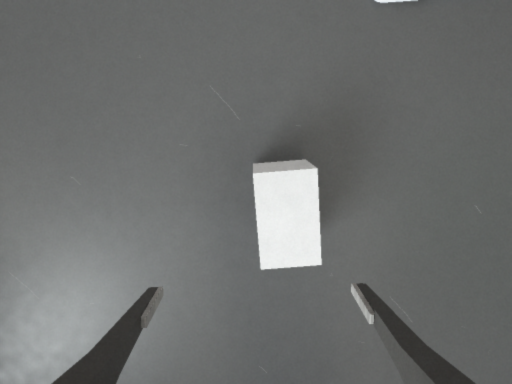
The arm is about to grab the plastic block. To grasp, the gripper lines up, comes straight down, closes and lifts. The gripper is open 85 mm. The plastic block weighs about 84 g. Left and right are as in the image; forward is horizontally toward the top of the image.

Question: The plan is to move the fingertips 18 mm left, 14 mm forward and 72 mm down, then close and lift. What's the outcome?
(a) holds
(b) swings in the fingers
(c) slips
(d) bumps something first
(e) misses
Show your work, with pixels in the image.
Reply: Open fingertips: (164, 216) and (294, 213)
Their height above the table: 19 mm
Way in: a finger hits the plastic block at (302, 221).
Answer: d

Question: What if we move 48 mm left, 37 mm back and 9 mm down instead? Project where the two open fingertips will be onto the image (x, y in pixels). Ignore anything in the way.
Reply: (76, 348) and (245, 345)

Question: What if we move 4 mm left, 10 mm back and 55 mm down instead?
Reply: (181, 261) and (318, 259)

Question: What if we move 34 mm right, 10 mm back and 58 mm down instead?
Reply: (243, 258) and (378, 256)

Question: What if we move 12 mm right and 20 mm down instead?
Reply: (197, 270) and (362, 267)

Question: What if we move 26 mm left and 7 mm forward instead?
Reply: (103, 276) and (293, 273)

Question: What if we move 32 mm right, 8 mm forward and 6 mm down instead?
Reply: (234, 268) and (416, 265)

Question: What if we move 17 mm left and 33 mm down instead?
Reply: (148, 260) and (302, 257)

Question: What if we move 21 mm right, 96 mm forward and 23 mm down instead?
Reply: (210, 74) and (395, 70)
